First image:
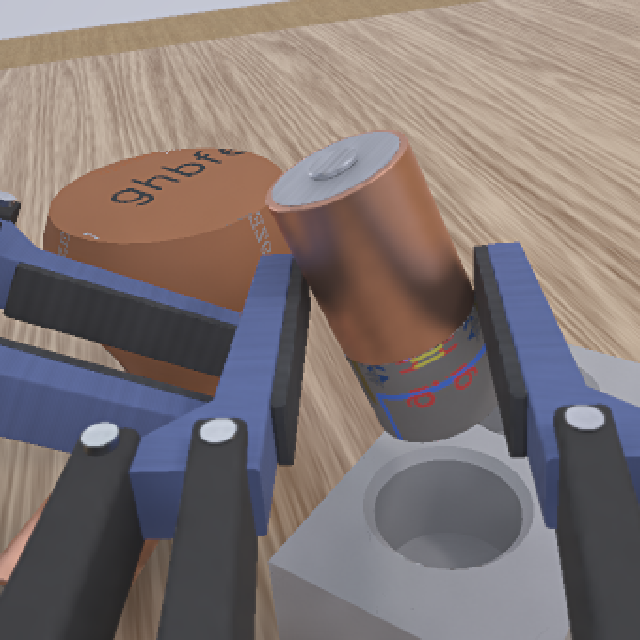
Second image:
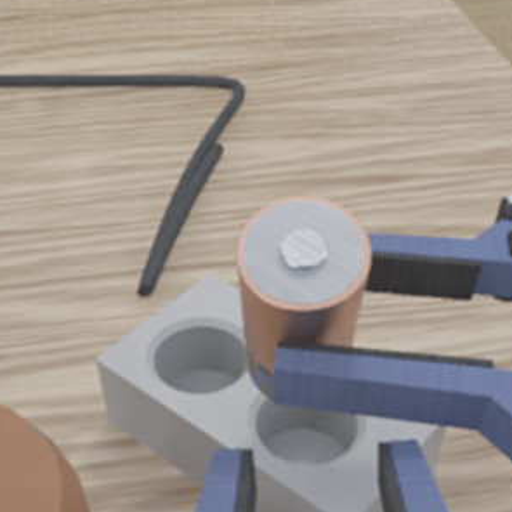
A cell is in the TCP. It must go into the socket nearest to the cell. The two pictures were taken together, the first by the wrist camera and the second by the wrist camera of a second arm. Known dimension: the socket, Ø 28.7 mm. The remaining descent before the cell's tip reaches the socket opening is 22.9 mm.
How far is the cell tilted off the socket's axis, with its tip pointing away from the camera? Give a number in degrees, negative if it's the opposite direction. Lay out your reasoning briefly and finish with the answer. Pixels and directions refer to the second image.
If it were straight, the cell would be seen about 44° from end-on
It's seen about 25° from end-on
Its back end leans 44 - 25 = 19° towards the camera, so its tip points away from the camera
So: 19

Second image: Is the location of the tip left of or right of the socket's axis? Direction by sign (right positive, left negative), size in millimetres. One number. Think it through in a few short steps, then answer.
Tip at (297,359), socket at (306,418)
Gap along the axis ≈ 22.9 mm
Pushed straight in, it lands at (293,417)
Its miss has a component of 13.6 px left
Scale that way ≈ 3.62 px/mm
Offset = 13.6 / 3.62 = 3.8 mm
So: -3.8

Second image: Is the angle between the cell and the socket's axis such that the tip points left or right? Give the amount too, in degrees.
0°
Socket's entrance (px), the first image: (447,502)
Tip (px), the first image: (442,393)
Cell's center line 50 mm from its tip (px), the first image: (334,167)
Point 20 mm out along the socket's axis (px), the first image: (444,418)
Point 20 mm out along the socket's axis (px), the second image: (311,369)
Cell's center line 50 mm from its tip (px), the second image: (303,250)
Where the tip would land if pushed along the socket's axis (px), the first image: (445,488)
